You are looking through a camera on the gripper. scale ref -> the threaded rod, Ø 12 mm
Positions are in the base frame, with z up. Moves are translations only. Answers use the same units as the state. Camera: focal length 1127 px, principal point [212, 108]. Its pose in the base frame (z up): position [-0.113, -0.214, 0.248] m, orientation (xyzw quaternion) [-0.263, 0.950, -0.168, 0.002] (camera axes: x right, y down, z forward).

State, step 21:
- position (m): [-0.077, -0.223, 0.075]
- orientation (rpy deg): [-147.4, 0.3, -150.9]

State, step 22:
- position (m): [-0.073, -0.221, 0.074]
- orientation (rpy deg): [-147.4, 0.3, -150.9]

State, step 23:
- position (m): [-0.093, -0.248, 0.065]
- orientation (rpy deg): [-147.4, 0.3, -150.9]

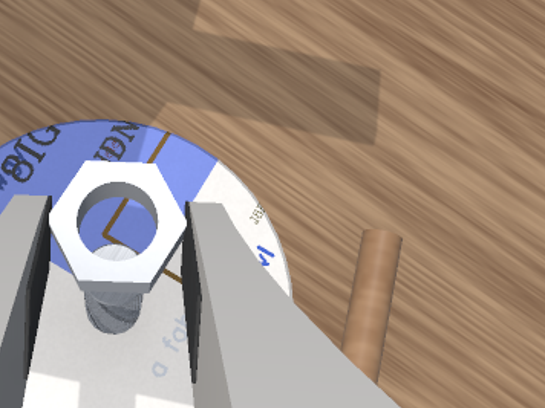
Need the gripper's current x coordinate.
-0.093
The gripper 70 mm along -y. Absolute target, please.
[-0.093, -0.318, 0.065]
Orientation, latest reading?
[-147.4, 0.3, -150.9]
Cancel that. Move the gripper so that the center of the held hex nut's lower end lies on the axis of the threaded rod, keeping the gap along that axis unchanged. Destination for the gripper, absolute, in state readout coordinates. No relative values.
[-0.094, -0.245, 0.065]
